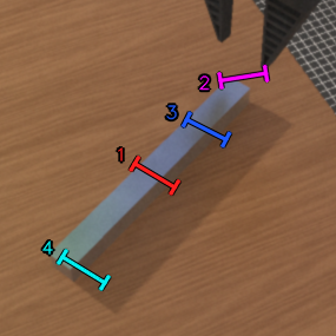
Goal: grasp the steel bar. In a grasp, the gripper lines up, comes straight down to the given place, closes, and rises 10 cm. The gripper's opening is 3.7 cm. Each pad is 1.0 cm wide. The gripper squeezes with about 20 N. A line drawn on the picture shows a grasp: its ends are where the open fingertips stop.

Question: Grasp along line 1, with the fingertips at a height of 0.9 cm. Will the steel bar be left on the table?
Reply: No.
